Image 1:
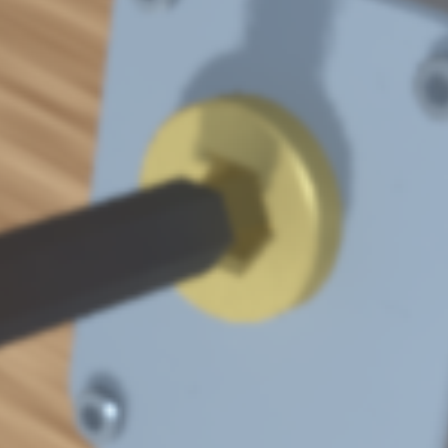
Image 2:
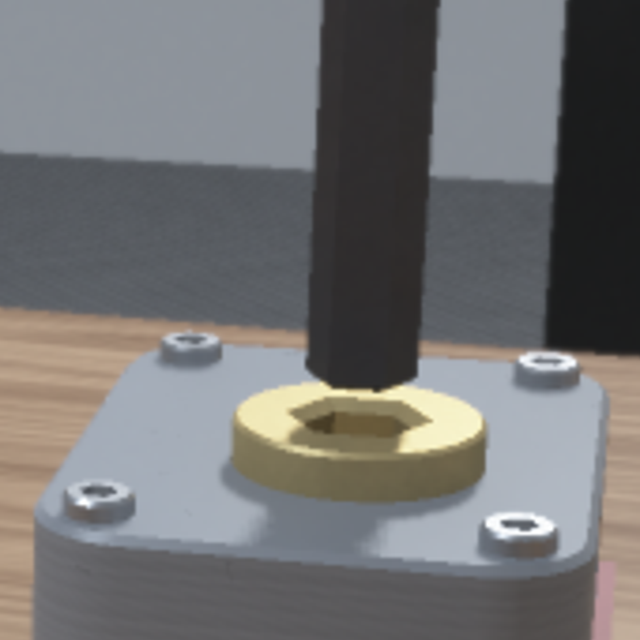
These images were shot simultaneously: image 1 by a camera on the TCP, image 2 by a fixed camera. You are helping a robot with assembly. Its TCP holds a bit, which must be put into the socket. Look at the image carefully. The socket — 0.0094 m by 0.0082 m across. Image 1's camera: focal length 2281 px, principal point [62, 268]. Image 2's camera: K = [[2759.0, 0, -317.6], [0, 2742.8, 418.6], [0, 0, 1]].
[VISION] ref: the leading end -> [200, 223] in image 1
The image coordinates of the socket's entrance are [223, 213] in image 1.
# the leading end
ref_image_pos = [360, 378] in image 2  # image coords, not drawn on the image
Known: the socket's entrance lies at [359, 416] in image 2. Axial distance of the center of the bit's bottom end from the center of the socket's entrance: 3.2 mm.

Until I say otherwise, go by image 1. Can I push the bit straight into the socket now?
Yes. It's lined up and straight, so slide it straight in.

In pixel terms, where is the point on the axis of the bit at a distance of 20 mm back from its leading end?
[42, 275]

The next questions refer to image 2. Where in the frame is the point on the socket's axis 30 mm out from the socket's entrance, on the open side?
[375, 49]

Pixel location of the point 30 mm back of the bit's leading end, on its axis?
[380, 9]

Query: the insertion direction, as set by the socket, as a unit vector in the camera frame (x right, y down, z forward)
[0.03, 0.95, 0.30]

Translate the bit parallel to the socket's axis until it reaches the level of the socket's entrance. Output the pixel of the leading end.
[359, 415]

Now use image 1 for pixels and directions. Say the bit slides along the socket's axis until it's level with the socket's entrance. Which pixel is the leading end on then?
[222, 215]
